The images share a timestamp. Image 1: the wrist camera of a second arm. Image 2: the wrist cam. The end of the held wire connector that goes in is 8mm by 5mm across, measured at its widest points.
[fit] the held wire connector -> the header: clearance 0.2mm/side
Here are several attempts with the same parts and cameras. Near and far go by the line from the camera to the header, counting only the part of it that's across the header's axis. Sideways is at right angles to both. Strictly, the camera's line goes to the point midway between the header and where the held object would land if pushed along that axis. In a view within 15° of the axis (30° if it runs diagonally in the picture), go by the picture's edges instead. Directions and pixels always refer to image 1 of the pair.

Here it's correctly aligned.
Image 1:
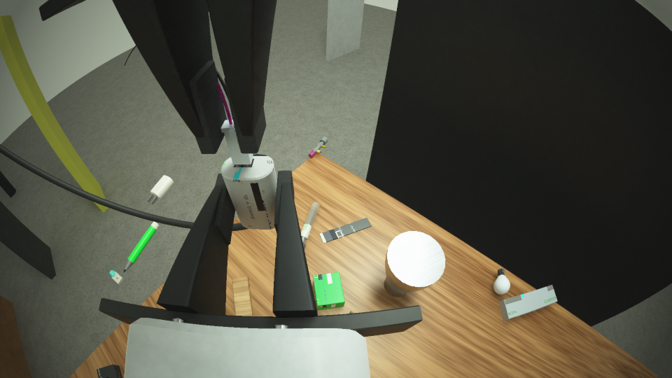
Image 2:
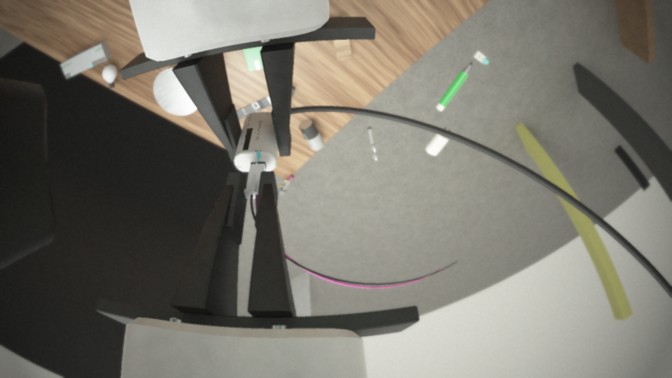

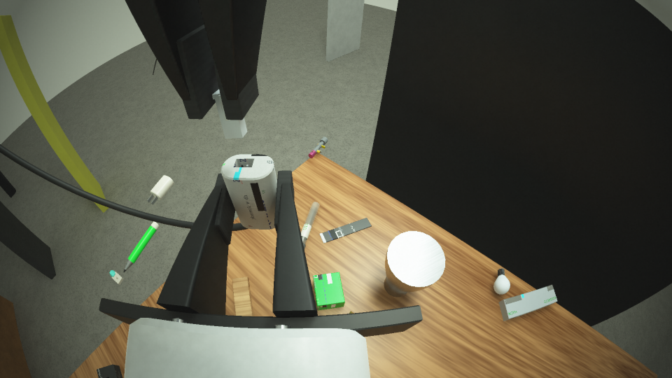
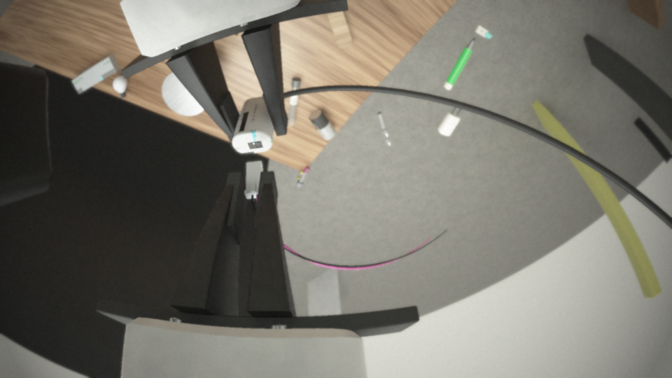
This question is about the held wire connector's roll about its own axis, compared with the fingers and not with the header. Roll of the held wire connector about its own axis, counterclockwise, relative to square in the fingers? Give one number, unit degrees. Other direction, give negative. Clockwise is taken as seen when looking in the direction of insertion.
-0.4

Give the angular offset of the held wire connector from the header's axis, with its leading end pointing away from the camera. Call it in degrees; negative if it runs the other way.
-9.2

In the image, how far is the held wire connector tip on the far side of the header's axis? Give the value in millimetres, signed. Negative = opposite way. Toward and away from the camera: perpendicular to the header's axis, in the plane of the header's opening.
1.8

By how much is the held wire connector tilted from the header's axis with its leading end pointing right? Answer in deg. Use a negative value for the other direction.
0.7

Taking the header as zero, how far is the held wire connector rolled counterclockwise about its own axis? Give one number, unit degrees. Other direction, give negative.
-6.8

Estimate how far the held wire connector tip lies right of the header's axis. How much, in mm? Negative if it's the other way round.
-0.2
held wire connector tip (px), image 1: [236, 135]

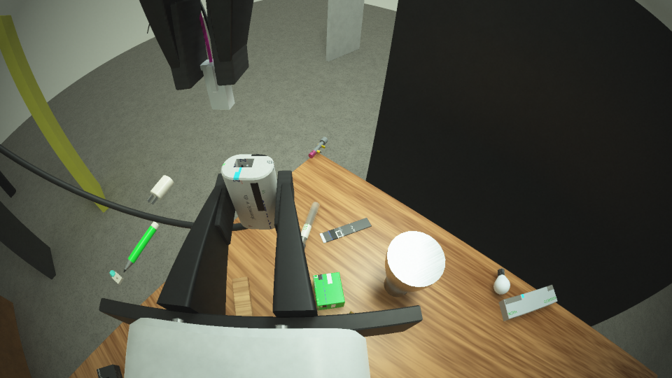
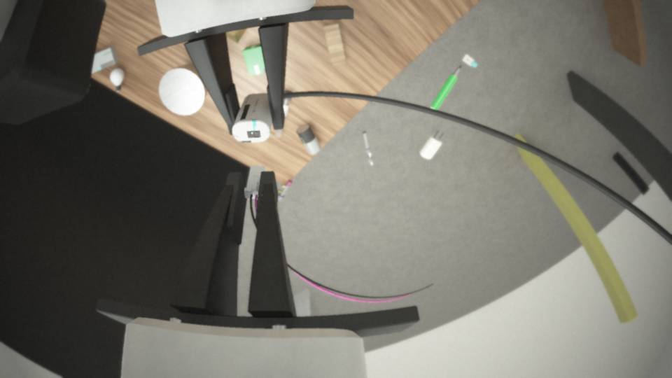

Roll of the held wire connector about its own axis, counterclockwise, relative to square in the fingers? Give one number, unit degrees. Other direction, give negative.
-8.4

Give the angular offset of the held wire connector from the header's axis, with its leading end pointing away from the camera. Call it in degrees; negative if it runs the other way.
0.0

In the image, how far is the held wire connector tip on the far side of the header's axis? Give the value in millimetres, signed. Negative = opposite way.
7.4

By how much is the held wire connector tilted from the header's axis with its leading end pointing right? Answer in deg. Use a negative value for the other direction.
0.0

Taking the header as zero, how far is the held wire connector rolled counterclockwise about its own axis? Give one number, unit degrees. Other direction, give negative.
-8.4

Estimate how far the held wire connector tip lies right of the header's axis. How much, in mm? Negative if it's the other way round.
-2.5
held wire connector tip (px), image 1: [223, 106]

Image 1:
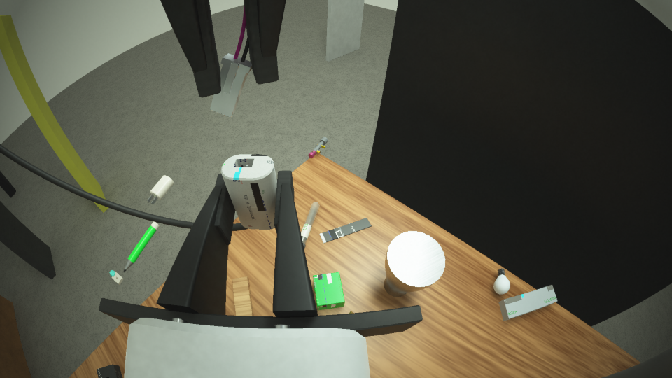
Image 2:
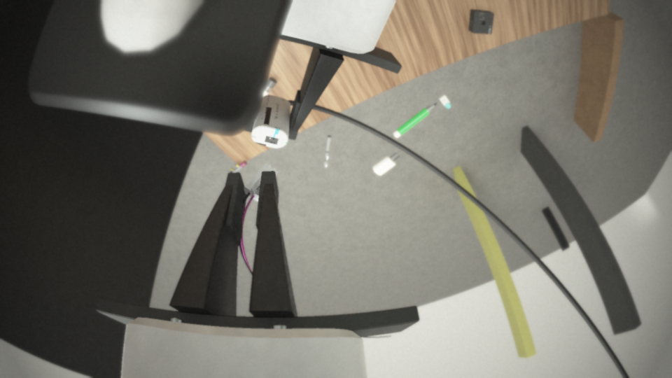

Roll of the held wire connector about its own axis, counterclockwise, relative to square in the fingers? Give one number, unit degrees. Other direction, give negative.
-21.9

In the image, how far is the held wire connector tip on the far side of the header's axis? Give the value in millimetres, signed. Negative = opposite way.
-4.7

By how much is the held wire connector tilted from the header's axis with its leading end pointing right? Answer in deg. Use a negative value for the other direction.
-26.0

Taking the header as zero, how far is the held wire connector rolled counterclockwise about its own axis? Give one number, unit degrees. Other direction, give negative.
-0.6

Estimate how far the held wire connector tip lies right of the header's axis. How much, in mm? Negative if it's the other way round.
-3.1
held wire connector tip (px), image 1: [222, 110]

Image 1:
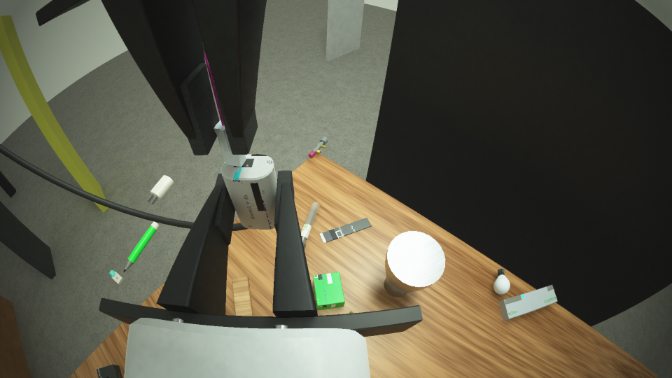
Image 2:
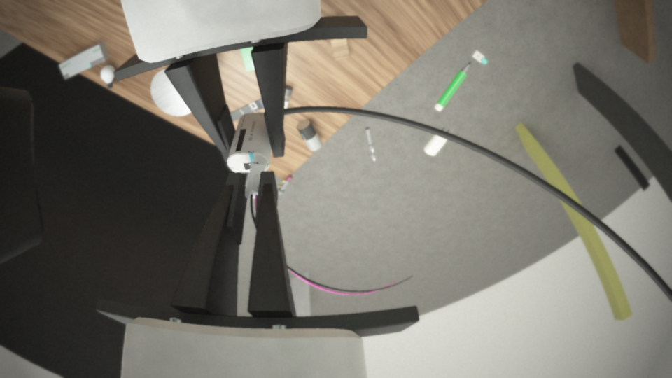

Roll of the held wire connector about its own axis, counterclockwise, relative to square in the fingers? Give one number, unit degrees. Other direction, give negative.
-13.6

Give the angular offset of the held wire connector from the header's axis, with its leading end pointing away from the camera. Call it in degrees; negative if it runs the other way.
-0.8

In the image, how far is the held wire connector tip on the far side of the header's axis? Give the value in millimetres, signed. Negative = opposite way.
1.7

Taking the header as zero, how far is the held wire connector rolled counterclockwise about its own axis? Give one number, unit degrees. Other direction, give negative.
-13.6

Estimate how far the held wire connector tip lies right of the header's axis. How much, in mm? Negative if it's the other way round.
-3.2
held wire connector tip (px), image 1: [236, 162]
